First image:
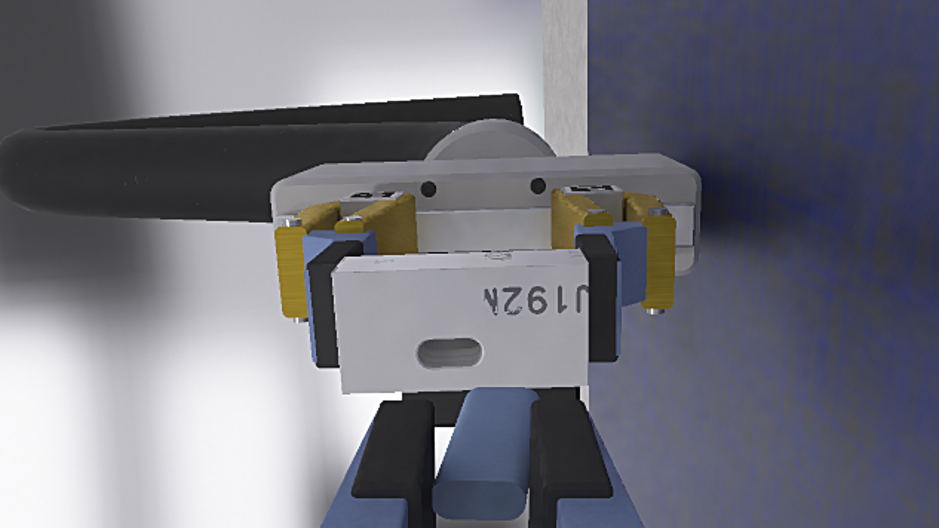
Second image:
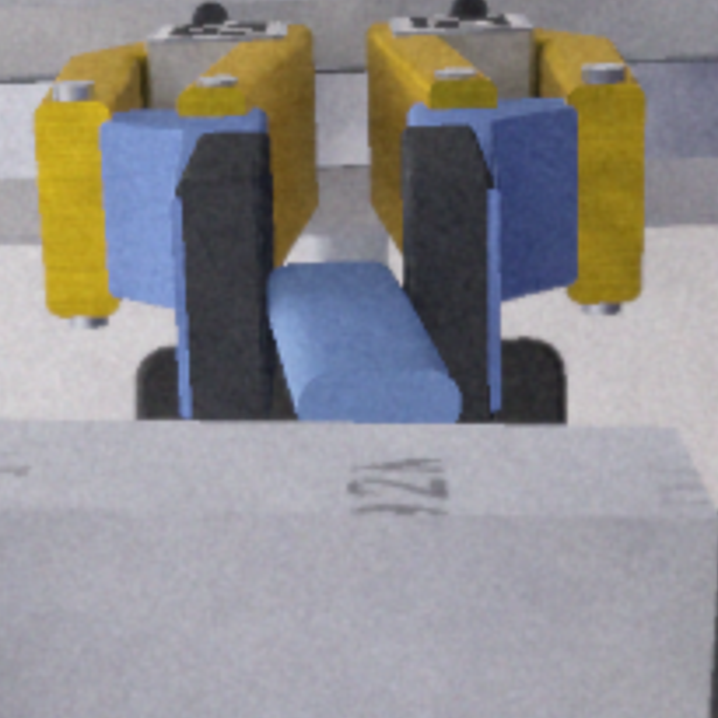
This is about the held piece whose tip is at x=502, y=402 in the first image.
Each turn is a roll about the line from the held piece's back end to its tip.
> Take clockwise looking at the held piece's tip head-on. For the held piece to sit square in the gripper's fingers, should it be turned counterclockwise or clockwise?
counterclockwise
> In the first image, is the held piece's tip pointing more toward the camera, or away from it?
away
